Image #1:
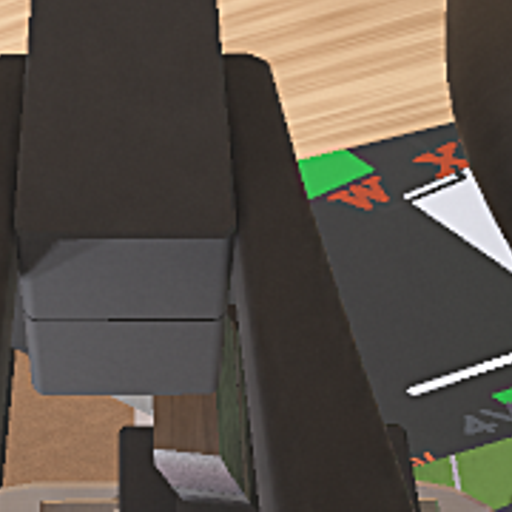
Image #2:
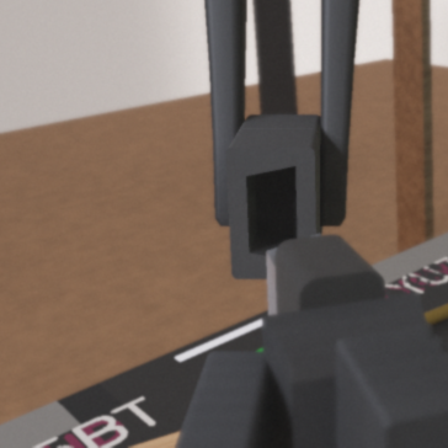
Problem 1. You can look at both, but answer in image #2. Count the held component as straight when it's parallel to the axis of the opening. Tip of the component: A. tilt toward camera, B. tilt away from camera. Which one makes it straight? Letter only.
A

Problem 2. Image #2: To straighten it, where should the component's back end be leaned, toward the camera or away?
It should be leaned away from the camera.

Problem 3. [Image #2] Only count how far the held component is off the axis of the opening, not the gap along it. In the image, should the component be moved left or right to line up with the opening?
Left

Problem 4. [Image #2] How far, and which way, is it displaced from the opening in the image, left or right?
6 mm right

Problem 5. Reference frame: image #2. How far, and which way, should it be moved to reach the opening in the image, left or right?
6 mm left

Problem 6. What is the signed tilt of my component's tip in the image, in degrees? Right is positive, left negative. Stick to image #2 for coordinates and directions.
-17.9°

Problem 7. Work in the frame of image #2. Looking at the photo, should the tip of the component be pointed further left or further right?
It should be pointed further right.
